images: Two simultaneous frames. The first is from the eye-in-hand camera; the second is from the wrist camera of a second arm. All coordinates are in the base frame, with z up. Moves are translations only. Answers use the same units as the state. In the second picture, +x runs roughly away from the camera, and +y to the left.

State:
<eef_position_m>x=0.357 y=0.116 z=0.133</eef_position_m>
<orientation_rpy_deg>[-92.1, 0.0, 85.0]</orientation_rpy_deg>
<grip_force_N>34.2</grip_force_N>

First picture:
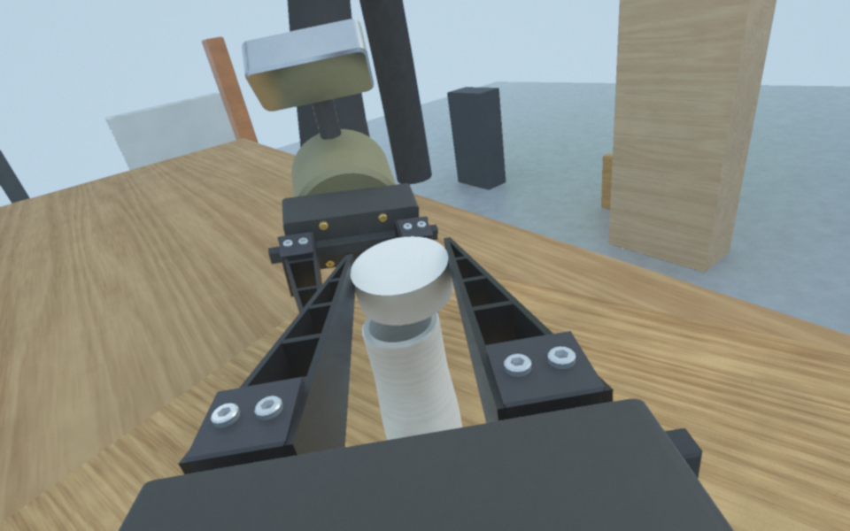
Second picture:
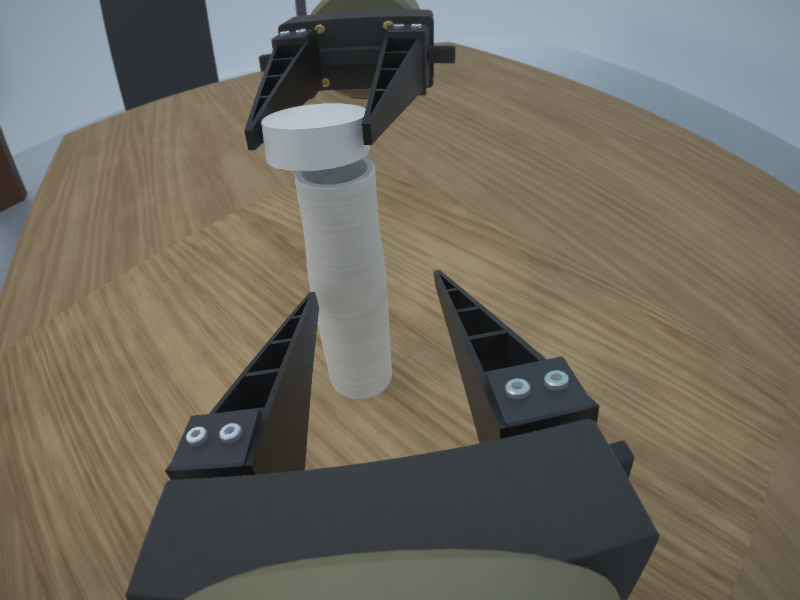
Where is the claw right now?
x=0.357 y=0.116 z=0.133
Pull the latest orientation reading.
[-92.1, 0.0, 85.0]
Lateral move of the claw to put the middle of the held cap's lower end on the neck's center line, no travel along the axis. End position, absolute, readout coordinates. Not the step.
x=0.362 y=0.112 z=0.133
